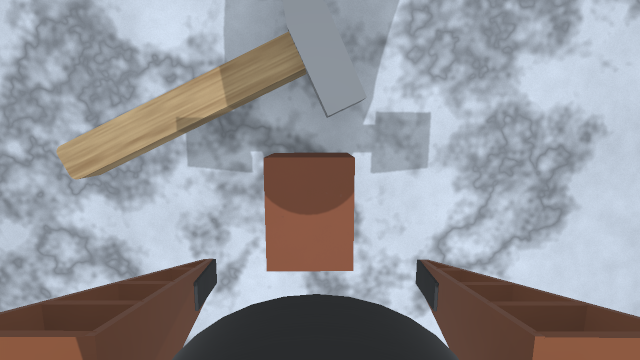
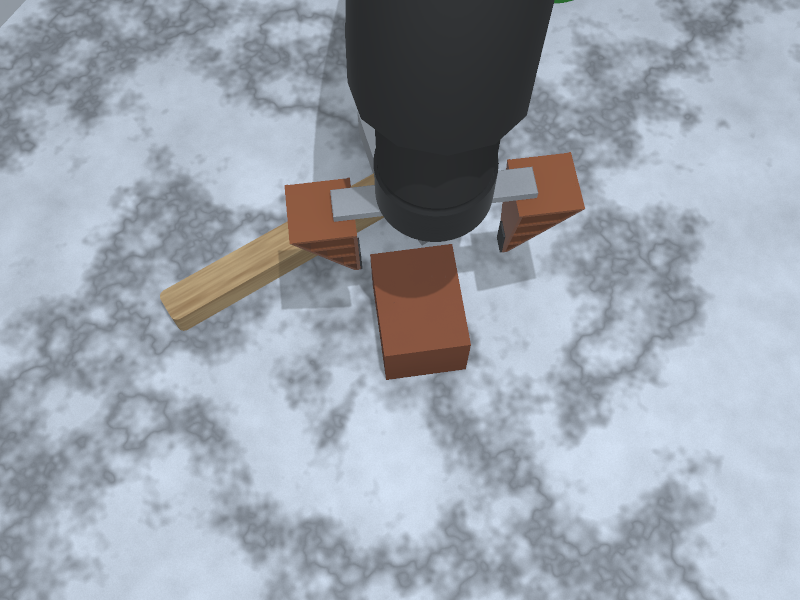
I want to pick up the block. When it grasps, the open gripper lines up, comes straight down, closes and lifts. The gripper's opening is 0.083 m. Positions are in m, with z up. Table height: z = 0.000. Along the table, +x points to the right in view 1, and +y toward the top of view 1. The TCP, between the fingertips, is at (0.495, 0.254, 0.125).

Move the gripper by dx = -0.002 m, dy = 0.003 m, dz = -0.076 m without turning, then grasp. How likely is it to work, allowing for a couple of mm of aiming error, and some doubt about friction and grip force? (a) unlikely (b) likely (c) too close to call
c

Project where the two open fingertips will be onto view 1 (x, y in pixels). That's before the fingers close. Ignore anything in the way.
(250, 214) and (376, 215)

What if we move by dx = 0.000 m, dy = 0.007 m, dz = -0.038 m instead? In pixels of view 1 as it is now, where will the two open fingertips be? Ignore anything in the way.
(239, 227) and (394, 228)

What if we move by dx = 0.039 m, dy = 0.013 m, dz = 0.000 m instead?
(309, 241) and (511, 242)

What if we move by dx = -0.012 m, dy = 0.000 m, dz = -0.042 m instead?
(219, 236) and (370, 237)

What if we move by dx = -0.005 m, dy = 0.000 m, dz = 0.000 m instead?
(205, 270) and (405, 271)

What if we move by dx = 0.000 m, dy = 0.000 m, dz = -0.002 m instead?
(218, 268) and (414, 269)

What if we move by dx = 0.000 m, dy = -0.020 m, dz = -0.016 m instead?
(229, 295) and (403, 296)
